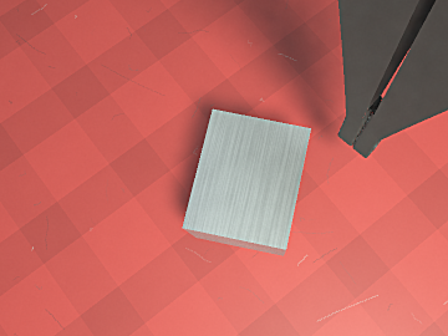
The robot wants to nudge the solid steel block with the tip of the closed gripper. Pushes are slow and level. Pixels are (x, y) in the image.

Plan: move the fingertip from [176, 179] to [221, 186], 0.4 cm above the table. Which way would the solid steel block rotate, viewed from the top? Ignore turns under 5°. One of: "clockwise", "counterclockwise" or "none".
none
